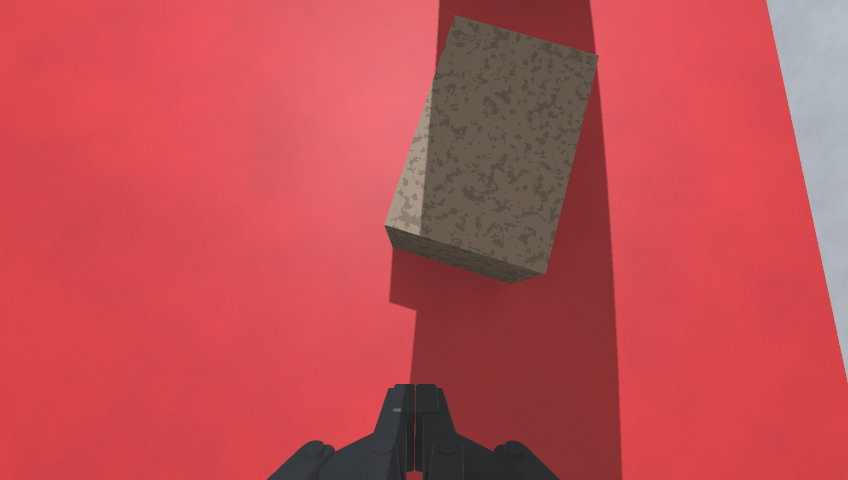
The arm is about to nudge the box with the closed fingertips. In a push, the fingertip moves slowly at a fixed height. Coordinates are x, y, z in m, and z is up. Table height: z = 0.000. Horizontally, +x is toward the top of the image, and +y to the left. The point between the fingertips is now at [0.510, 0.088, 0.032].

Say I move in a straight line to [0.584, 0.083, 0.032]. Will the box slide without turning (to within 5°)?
No.

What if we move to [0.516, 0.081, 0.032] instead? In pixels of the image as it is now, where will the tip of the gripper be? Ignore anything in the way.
[436, 389]

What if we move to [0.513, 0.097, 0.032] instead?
[386, 399]

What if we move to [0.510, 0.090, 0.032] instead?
[408, 411]

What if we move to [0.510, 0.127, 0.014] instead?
[304, 398]
